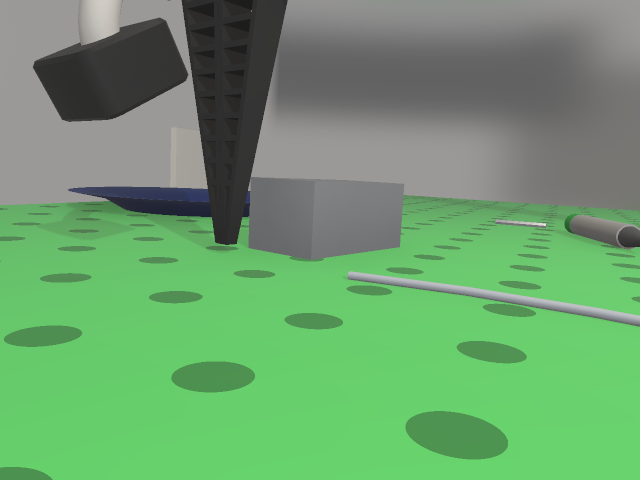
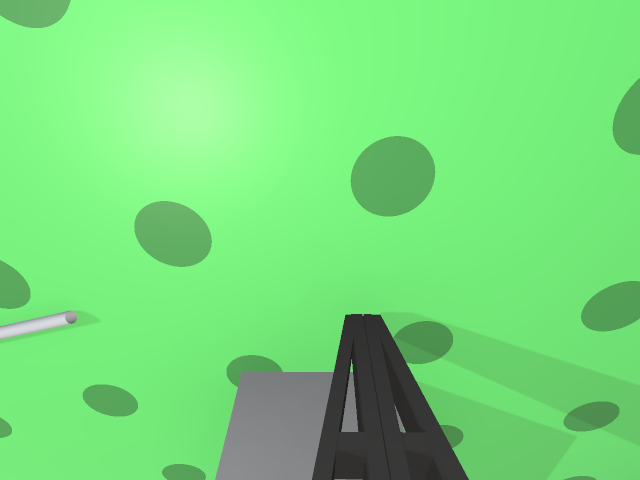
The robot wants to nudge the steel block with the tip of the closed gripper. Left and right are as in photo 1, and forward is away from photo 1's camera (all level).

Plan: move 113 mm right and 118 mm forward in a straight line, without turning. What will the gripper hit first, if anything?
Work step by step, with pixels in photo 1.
Path of the gripper's tip: (226, 243) to (414, 229)
Height above the table: 6 mm to 6 mm
After 21 mm, a finger hits the steel block at (267, 178).
Answer: The steel block
